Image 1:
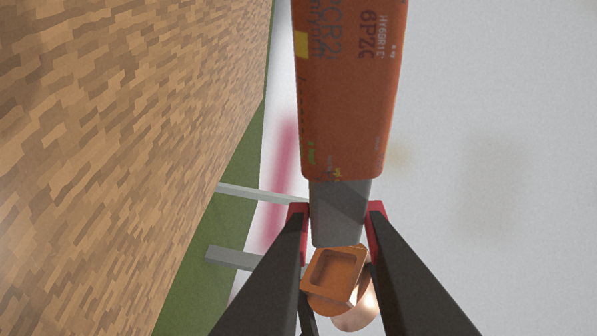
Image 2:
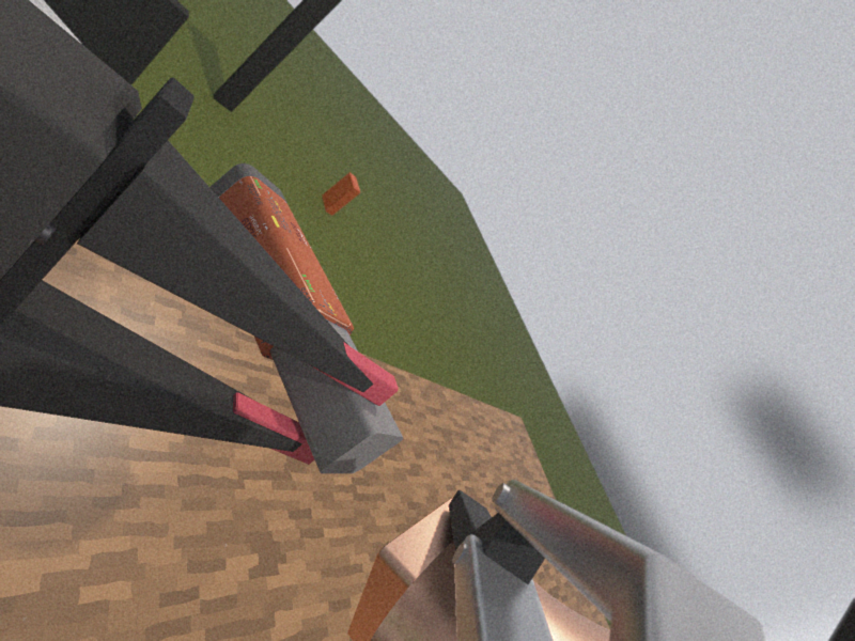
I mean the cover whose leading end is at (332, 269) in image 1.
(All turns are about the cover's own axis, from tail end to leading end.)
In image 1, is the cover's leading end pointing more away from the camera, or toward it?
toward

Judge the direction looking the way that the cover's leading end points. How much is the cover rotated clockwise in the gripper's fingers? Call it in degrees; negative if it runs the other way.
-29

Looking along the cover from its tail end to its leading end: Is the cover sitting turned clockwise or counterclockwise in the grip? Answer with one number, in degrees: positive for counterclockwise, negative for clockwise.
+29

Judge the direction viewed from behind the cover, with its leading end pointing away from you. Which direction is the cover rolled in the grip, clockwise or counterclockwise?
counterclockwise
